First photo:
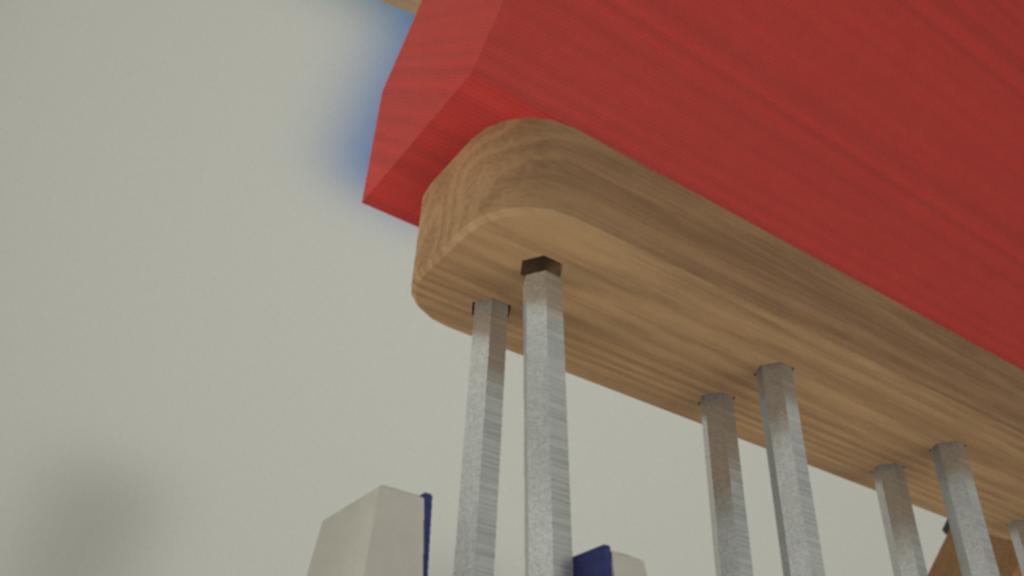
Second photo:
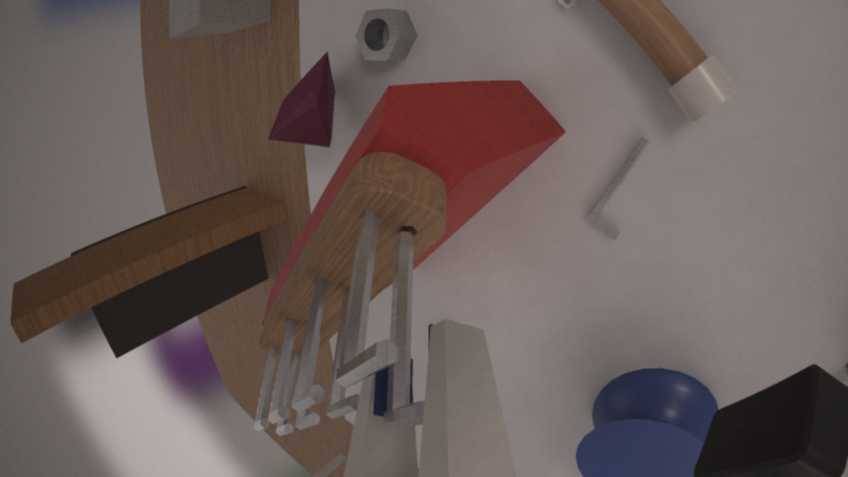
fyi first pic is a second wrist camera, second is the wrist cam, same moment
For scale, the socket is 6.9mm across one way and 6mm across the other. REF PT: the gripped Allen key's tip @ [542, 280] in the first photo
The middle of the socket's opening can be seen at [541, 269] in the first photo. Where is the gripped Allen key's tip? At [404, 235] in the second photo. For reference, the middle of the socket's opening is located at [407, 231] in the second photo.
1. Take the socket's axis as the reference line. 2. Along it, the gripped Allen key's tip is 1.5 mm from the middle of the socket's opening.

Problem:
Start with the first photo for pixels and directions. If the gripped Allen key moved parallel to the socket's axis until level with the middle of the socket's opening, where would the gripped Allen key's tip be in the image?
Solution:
[542, 272]

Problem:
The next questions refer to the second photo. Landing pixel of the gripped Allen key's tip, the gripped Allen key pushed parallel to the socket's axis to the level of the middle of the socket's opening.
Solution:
[405, 232]

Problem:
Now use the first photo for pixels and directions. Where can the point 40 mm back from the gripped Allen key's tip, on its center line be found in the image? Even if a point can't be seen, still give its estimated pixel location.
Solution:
[548, 550]

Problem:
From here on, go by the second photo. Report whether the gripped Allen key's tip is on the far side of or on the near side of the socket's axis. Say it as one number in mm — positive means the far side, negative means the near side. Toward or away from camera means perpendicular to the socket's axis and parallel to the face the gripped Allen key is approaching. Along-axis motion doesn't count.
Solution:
+0.3

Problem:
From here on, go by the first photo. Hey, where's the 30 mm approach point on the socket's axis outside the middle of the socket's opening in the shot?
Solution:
[536, 460]

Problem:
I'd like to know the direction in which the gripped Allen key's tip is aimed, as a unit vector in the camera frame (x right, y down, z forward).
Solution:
[0.00, -0.81, 0.59]

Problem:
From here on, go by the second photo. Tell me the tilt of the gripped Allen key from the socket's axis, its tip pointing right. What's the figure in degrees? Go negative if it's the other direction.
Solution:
-1.2

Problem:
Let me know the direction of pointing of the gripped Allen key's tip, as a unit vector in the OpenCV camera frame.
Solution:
[0.00, -0.81, 0.59]

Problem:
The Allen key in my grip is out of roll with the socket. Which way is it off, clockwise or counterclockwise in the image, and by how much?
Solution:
Clockwise, by 3.6°.

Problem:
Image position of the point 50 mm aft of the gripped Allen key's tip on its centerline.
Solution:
[398, 384]

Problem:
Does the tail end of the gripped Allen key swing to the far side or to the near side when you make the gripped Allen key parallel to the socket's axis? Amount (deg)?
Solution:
Near side, 2.1°

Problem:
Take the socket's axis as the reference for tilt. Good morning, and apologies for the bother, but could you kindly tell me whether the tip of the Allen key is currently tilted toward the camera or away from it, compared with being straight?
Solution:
Toward

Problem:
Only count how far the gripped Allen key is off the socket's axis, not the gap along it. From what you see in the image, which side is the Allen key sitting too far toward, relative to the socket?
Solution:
The left

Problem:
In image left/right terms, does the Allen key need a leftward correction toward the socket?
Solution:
No

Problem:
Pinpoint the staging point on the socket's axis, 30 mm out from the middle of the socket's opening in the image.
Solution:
[402, 312]

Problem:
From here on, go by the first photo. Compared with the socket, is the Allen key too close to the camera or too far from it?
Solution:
Too far

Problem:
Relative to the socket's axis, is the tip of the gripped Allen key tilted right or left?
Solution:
Left

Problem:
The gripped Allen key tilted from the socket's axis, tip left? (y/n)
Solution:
Yes
